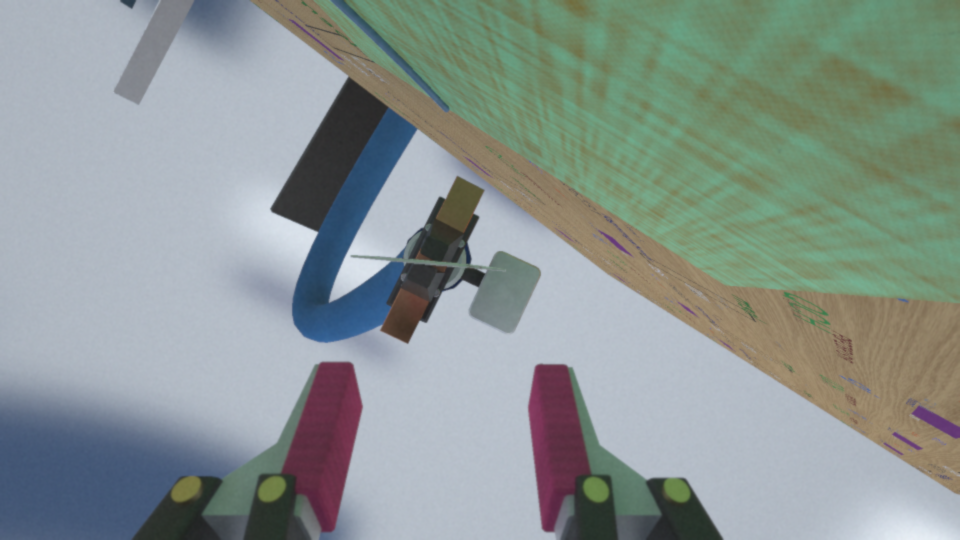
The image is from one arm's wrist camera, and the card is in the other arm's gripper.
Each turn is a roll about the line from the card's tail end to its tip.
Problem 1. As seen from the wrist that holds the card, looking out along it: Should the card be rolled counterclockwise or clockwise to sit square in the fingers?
Counterclockwise
